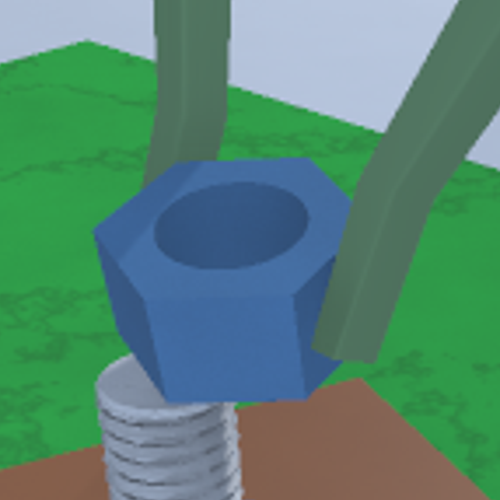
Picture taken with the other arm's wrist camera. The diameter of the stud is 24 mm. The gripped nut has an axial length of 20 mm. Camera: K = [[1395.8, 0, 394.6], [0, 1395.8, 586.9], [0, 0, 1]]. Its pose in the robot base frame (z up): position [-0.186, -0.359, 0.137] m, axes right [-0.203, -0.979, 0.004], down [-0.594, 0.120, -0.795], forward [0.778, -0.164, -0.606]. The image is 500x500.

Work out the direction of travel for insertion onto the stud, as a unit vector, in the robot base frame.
[0.00, 0.00, -1.00]
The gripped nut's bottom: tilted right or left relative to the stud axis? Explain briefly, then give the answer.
Bottom at (248, 329)
20 mm back along its center line: (231, 226)
If it were straight, that would be at (240, 215)
The difference has a component of 10.6 px left
At about 6.33 px/mm, that's 10.6 / 6.33 = 1.7 mm
Its back end leans asin(1.7 / 20) = 5° that way, so its bottom points right
=> Right
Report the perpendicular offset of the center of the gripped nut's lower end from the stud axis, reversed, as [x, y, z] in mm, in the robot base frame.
[0.3, 14.8, 0.0]
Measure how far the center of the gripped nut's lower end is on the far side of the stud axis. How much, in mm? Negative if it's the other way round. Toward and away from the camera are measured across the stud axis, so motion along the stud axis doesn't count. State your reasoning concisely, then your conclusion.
Bottom at (248, 329), stud at (164, 377)
Gap along the axis ≈ 7.7 mm
Pushed straight on, it lands at (250, 370)
Its miss has a component of 1.6 px away from the camera
Scale that way ≈ 2.82 px/mm
Offset = 1.6 / 2.82 = 0.6 mm
=> 0.6
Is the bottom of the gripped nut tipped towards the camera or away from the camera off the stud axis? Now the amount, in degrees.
Away, 10°
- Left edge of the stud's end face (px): (99, 382)
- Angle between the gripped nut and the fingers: 34°
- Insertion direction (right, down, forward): [0.00, 0.80, 0.61]
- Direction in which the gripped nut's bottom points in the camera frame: [0.05, 0.67, 0.74]
